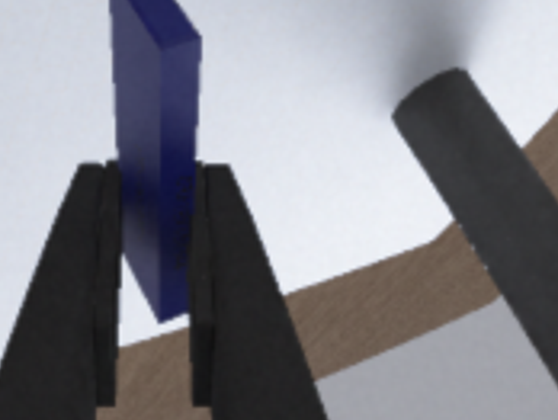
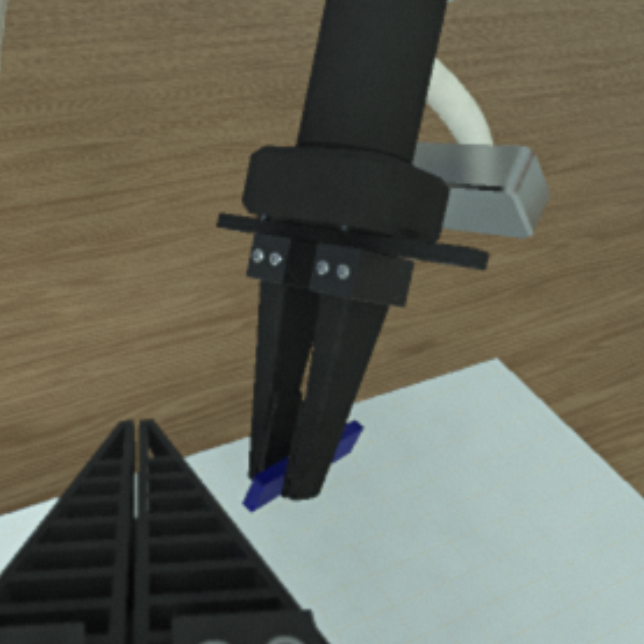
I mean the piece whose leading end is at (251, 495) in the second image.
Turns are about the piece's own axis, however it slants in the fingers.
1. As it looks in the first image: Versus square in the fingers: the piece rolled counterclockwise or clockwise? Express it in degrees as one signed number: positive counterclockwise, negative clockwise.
24
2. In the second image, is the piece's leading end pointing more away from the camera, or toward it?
Toward
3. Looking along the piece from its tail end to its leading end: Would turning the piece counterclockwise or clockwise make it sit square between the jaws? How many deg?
Clockwise, 24°
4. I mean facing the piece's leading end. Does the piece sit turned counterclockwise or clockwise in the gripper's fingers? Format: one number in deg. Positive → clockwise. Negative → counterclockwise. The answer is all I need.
24
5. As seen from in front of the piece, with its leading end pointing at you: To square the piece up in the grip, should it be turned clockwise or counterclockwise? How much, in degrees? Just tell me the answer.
Counterclockwise, 24°
